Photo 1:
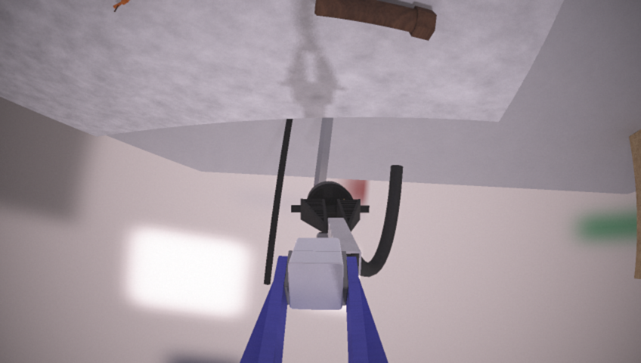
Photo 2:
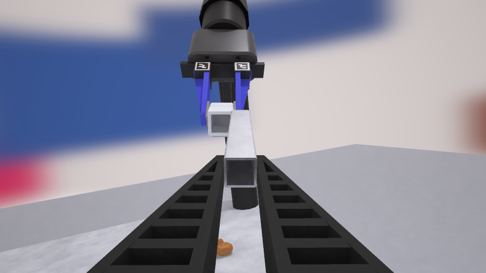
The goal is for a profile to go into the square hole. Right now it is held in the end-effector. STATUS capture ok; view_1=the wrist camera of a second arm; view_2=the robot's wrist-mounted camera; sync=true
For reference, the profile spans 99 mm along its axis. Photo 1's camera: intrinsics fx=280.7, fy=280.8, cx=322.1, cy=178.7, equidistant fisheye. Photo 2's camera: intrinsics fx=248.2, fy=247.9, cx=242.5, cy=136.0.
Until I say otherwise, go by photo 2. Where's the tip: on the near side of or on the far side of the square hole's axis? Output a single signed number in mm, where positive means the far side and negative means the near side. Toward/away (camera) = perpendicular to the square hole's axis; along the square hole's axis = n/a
-7.3
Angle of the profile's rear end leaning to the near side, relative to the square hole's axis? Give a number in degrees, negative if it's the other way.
1.5
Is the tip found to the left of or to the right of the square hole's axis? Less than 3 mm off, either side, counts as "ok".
right
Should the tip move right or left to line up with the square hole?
left
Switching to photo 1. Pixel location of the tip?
(348, 263)
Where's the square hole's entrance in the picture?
(318, 257)
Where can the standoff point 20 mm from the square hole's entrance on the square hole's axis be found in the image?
(319, 246)
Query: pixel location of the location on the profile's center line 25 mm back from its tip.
(343, 250)
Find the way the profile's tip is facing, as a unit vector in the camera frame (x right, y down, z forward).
[0.02, 0.06, -1.00]
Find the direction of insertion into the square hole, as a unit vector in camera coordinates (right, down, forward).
[-0.01, 0.08, -1.00]
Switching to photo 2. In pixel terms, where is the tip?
(240, 118)
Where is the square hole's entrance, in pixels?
(220, 123)
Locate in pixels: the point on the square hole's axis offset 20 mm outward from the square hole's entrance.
(219, 131)
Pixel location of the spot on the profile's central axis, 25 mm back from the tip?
(240, 127)
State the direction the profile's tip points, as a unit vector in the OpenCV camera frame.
[-0.01, -0.32, 0.95]
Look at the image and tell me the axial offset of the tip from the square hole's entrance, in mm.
8.8
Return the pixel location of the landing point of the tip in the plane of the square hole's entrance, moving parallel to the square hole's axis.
(240, 116)
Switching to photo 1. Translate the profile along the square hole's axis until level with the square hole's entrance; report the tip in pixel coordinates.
(349, 269)
